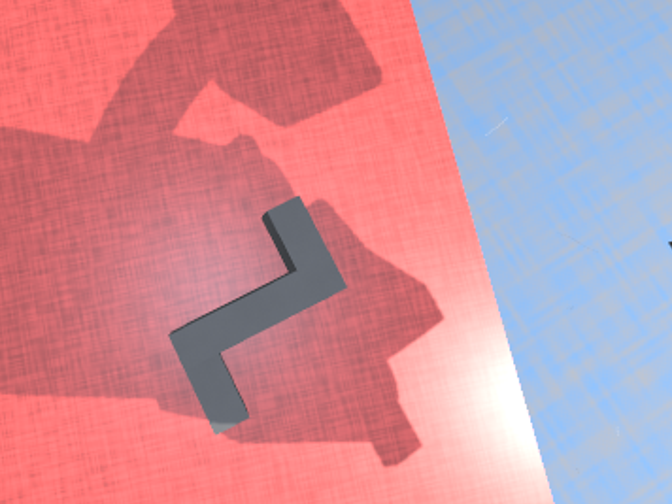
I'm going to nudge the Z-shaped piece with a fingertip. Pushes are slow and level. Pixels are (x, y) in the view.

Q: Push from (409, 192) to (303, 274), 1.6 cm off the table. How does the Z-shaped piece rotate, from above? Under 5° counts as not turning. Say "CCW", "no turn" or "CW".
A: no turn
